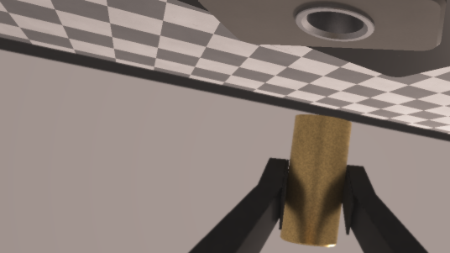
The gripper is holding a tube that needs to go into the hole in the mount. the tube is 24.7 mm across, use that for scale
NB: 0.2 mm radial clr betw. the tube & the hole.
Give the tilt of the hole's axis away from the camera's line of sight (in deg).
67.8

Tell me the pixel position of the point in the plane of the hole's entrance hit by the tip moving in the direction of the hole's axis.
(334, 26)

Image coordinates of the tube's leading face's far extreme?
(323, 123)

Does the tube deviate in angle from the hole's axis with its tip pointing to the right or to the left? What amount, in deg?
0.5 degrees right

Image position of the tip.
(323, 120)

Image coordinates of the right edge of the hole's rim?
(363, 30)

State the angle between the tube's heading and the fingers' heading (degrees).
65.2

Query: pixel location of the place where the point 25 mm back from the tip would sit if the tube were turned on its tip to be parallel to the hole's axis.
(316, 177)

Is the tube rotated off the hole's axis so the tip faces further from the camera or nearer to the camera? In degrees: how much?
2.1 degrees nearer

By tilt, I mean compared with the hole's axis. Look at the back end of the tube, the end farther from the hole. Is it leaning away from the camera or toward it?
Away

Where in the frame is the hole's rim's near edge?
(336, 14)

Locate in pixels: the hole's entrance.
(334, 26)

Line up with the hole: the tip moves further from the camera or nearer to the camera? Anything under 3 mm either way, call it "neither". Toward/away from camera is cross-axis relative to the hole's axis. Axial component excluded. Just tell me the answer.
neither

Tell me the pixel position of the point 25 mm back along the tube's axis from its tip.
(316, 177)
